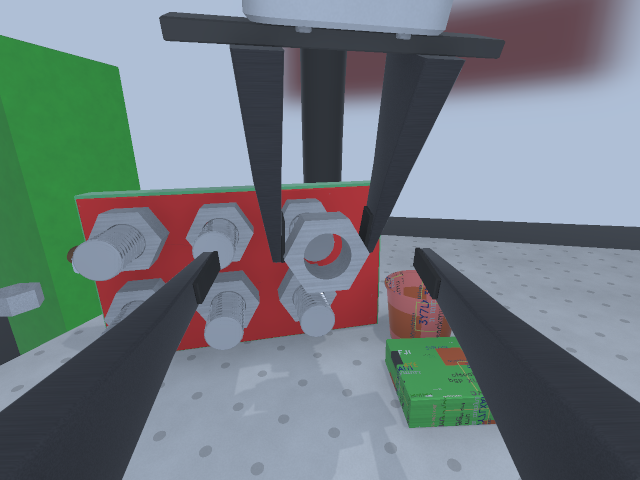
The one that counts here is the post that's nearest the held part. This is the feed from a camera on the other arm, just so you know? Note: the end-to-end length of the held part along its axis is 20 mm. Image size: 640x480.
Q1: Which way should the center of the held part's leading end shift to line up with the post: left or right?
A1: Left
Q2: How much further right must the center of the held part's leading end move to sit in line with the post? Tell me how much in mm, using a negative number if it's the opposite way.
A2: -1.0
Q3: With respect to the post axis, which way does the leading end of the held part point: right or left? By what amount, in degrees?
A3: Right, 2°
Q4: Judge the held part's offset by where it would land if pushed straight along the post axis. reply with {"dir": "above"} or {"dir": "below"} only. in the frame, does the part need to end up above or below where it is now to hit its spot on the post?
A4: {"dir": "below"}
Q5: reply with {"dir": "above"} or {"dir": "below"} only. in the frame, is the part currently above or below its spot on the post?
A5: {"dir": "above"}
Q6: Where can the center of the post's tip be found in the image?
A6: (316, 243)
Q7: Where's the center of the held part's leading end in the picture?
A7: (321, 245)
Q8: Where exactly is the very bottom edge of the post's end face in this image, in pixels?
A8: (316, 260)
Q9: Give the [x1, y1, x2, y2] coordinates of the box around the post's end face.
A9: [298, 226, 333, 260]
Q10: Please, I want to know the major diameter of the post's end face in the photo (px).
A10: 36 px
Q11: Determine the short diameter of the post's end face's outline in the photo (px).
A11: 34 px
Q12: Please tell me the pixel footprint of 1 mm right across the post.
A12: 1.6
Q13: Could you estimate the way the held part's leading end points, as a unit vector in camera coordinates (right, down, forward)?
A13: [-0.17, -0.26, 0.95]
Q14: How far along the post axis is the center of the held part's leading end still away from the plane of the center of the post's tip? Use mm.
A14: 9.7 mm
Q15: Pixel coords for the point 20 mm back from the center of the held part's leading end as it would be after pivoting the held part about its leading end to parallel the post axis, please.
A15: (329, 256)
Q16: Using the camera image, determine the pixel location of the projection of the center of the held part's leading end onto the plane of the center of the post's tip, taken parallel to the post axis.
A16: (317, 241)
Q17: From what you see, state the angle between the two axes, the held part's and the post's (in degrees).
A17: 2°
